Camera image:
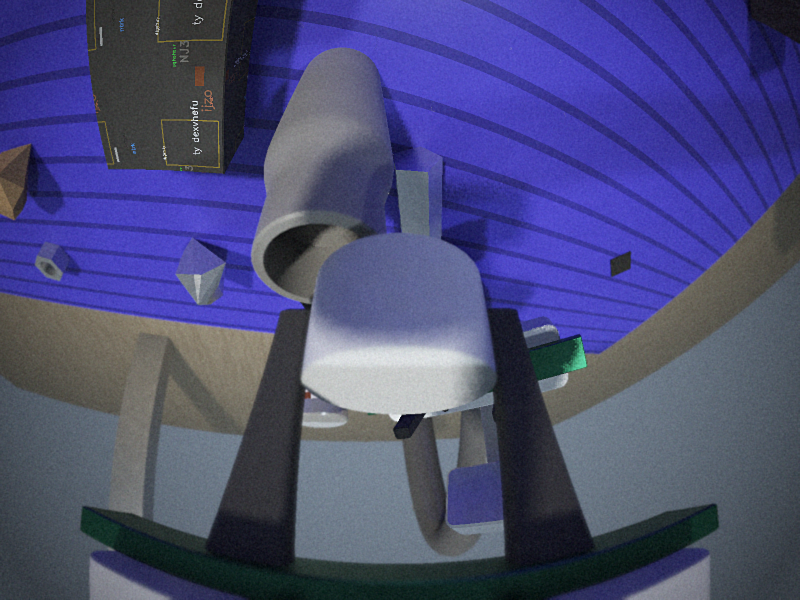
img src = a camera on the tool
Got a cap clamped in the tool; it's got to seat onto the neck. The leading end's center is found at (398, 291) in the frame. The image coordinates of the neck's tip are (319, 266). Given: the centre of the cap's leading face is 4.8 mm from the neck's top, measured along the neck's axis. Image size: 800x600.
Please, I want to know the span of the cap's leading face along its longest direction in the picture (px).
163 px
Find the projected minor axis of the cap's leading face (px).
99 px
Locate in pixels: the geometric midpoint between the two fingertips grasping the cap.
(398, 314)
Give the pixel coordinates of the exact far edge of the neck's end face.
(326, 304)
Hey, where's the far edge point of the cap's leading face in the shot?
(393, 331)
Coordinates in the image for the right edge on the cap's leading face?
(477, 294)
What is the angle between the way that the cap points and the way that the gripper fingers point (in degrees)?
0°
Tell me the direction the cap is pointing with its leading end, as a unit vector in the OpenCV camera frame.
[0.00, -0.82, 0.57]
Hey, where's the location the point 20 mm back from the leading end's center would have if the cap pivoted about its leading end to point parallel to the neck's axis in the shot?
(408, 374)
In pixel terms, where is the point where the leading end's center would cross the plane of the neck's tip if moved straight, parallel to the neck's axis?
(396, 274)
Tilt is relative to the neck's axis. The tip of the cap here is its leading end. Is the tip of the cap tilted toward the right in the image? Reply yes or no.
yes
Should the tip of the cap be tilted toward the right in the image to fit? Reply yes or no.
no
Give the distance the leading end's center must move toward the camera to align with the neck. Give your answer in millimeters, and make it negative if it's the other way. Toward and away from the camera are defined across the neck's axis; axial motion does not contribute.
3.6
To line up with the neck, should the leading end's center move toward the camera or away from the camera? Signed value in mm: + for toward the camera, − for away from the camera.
3.6
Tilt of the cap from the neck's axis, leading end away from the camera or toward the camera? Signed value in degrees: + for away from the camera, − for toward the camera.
-1
